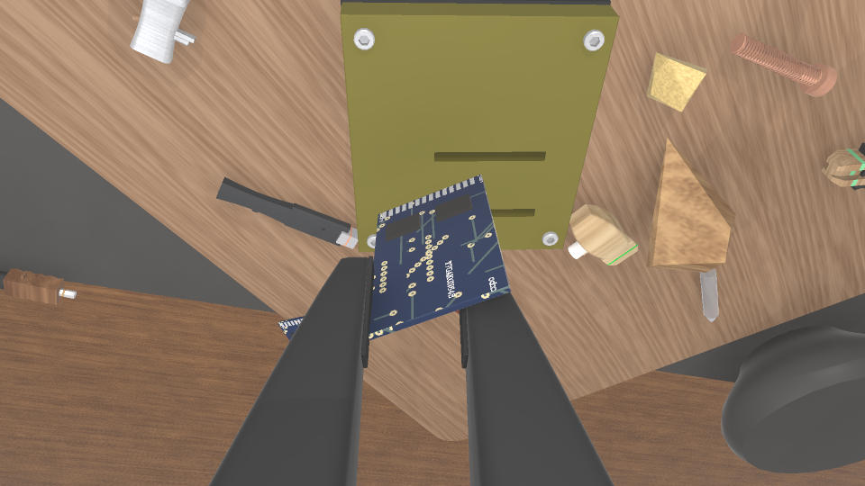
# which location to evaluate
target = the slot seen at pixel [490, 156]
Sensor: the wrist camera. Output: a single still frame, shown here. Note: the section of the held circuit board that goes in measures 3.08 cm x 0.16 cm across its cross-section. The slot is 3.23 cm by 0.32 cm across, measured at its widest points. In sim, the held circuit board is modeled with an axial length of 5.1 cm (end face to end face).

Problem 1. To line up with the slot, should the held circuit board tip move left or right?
right
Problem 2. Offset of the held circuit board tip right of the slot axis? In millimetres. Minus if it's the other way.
-18.6
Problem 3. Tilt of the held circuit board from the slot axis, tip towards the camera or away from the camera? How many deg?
9.5 degrees away
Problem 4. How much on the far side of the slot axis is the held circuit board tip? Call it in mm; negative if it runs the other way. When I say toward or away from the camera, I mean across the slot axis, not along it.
+1.4
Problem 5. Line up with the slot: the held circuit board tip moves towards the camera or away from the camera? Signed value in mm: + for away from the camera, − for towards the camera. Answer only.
-1.4
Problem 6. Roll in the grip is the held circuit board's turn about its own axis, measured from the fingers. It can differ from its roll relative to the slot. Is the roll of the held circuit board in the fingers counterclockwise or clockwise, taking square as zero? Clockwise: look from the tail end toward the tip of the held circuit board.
counterclockwise
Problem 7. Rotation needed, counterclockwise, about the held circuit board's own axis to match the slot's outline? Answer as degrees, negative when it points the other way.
-23.9
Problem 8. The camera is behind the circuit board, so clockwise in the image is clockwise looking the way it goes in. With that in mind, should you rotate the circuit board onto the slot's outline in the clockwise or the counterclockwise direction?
Rotate it in the clockwise direction.
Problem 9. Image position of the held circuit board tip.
(429, 196)
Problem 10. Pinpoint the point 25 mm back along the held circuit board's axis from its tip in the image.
(432, 245)
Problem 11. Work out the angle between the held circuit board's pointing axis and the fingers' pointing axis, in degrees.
18.3
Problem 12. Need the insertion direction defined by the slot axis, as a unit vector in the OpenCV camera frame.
[-0.05, -0.66, 0.74]
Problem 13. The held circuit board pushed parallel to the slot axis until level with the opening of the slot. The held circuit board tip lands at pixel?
(427, 171)
